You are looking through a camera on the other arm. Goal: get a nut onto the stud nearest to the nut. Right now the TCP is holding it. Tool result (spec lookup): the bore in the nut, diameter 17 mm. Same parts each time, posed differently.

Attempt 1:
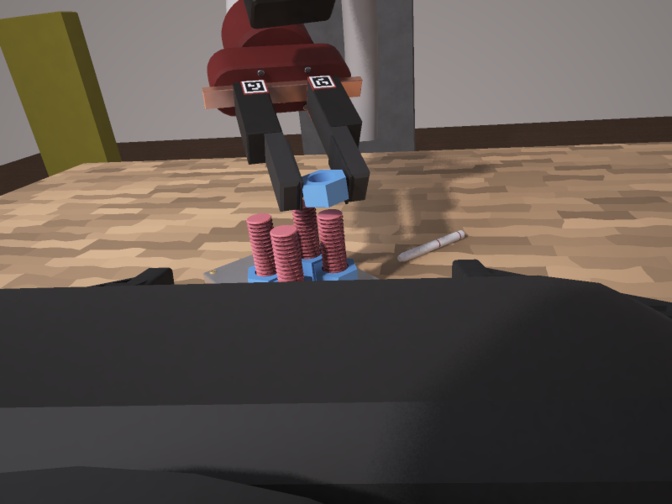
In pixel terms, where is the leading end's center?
(325, 198)
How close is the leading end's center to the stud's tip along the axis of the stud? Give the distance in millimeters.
8.2 mm

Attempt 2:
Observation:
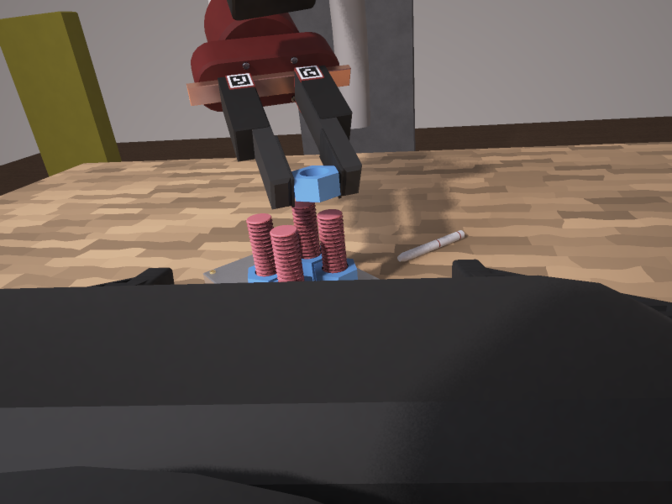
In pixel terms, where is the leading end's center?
(316, 194)
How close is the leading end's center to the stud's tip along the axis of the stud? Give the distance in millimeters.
13.0 mm

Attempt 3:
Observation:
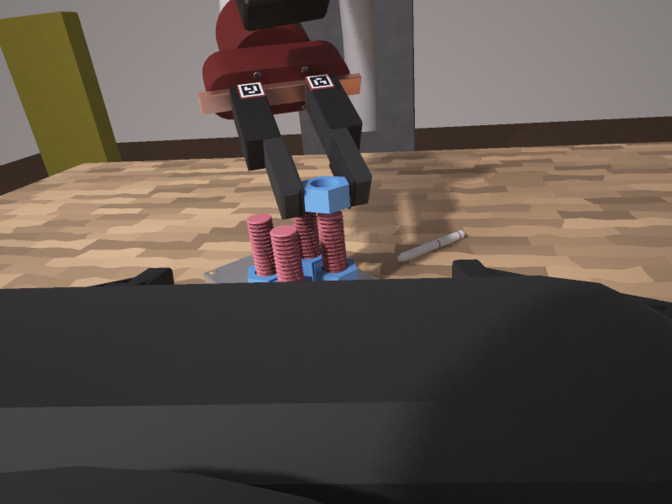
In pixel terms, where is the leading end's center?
(326, 205)
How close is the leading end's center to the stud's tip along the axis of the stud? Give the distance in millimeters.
6.6 mm

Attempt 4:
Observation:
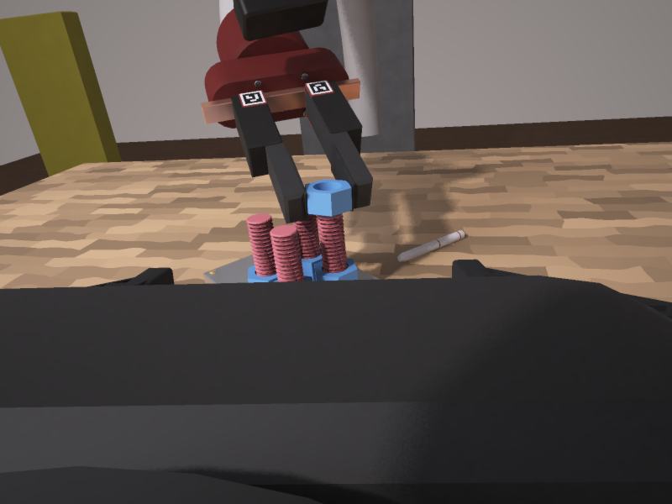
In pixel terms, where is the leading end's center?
(328, 208)
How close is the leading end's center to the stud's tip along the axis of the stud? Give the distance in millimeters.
3.4 mm

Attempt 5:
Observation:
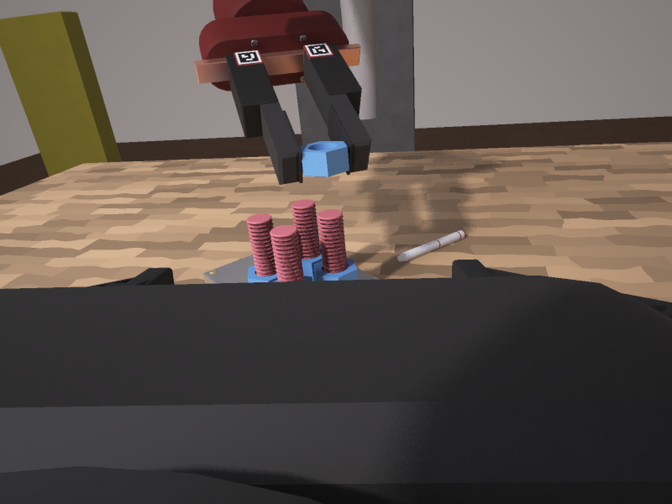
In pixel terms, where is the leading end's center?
(325, 170)
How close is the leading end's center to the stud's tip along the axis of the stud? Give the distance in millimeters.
26.5 mm

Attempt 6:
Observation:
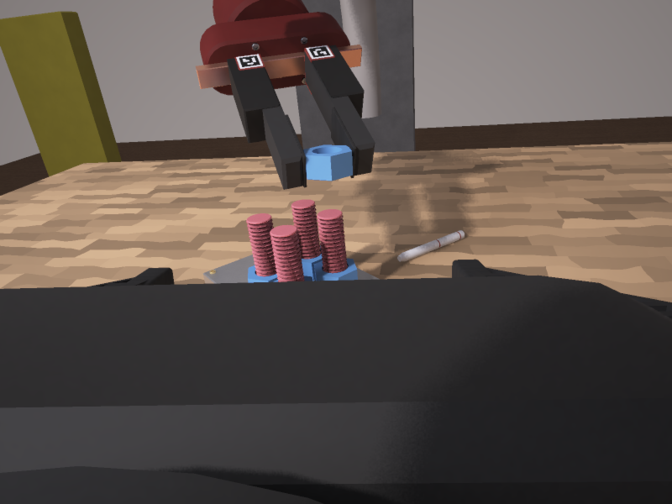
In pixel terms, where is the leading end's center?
(328, 174)
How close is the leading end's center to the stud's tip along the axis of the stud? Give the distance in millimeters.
24.6 mm
